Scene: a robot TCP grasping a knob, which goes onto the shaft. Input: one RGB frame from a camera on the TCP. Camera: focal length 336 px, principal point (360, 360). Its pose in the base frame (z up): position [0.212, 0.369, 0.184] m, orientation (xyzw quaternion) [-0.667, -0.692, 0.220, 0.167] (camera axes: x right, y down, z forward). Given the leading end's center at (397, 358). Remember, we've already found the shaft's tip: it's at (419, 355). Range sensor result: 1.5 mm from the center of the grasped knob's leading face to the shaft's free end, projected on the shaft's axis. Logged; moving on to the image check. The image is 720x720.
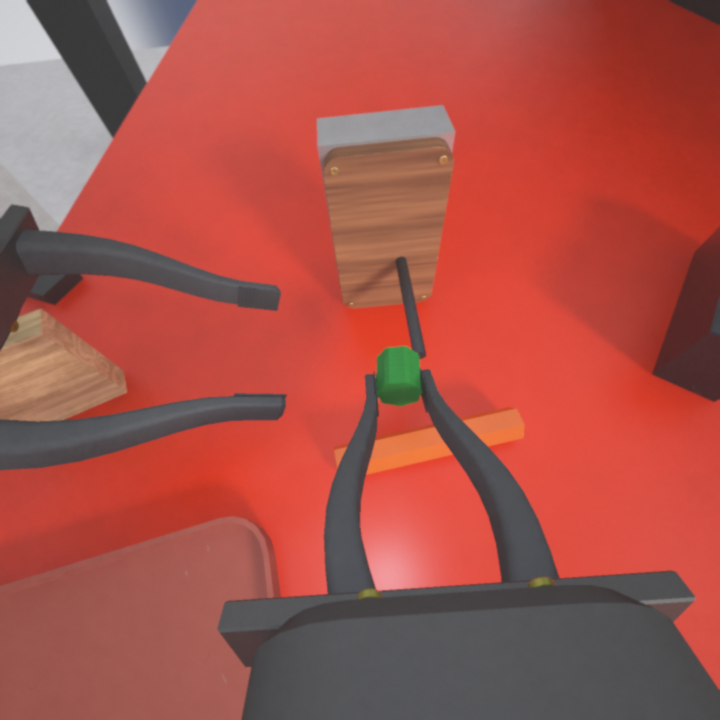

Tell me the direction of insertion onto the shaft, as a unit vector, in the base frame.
[-0.99, -0.13, 0.00]
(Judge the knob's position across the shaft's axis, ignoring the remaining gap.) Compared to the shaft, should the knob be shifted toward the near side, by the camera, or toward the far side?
Toward the far side, 3.6 mm.
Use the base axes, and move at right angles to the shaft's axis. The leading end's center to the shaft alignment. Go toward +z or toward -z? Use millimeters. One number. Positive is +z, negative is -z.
-1.9
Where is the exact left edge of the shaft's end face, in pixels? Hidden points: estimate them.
(413, 357)
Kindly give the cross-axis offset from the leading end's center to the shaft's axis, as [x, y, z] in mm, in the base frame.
[-1.4, 11.2, -1.9]
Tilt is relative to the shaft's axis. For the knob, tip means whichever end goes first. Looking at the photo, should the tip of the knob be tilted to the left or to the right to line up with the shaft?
To the left.
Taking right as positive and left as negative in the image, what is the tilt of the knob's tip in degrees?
5°
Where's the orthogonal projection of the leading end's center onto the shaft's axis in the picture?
(420, 358)
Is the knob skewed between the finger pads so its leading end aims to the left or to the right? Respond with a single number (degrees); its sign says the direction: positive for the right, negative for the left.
5
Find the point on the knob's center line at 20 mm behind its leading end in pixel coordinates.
(399, 393)
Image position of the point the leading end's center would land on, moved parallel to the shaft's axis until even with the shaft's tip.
(397, 356)
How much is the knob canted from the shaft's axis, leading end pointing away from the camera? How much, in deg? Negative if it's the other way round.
6
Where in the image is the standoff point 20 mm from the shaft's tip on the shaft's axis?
(427, 391)
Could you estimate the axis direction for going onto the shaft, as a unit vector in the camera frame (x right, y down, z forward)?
[-0.07, -0.84, 0.53]
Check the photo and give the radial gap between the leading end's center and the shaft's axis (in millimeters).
11.5 mm
